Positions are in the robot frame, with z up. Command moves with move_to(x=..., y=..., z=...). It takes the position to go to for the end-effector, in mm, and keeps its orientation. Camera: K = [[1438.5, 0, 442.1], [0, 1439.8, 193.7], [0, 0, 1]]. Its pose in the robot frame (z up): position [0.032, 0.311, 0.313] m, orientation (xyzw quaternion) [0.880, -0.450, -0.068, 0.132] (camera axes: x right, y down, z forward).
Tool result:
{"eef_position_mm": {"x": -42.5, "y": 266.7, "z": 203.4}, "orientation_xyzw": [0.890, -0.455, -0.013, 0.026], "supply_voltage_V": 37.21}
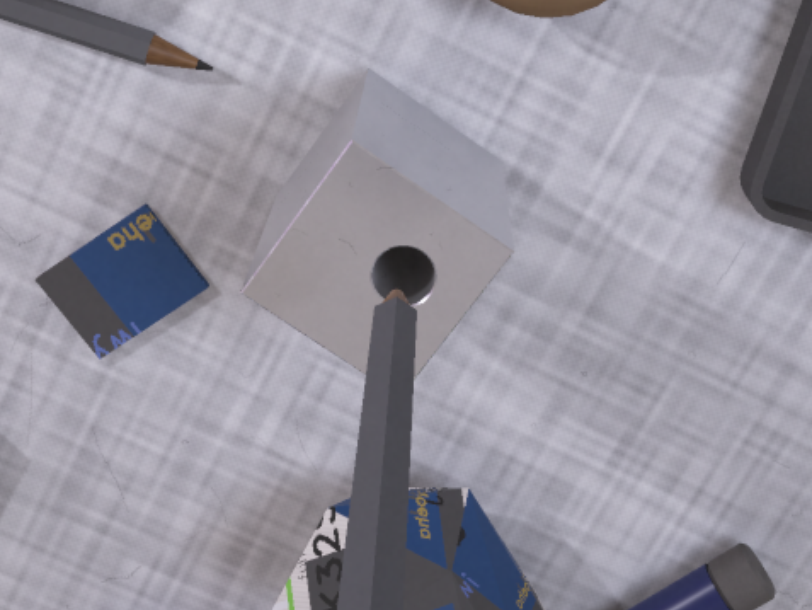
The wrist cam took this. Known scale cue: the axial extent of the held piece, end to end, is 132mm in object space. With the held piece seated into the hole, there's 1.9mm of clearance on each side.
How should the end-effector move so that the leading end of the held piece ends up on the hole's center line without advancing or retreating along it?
move_to(x=-47.5, y=262.6, z=203.4)
